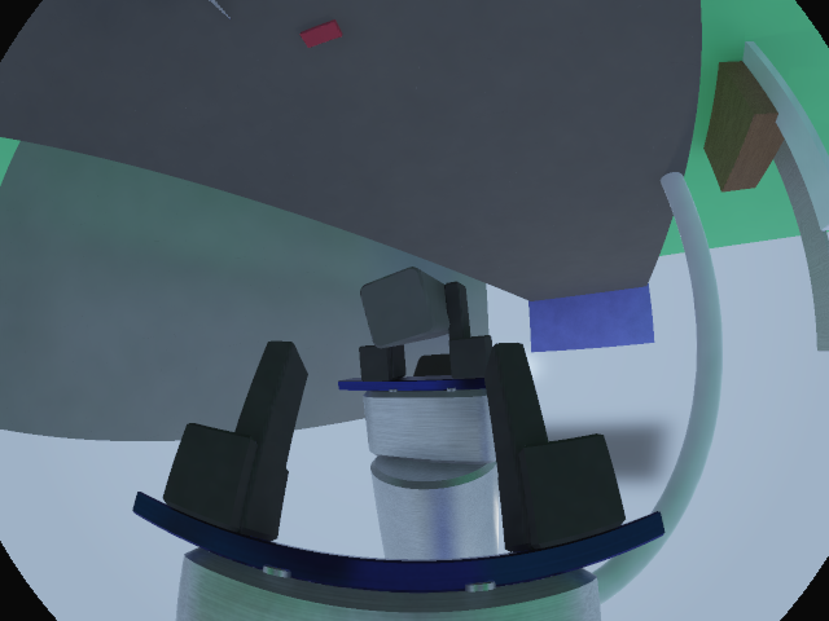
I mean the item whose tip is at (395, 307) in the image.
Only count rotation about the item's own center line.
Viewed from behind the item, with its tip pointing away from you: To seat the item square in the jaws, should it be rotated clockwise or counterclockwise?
Counterclockwise
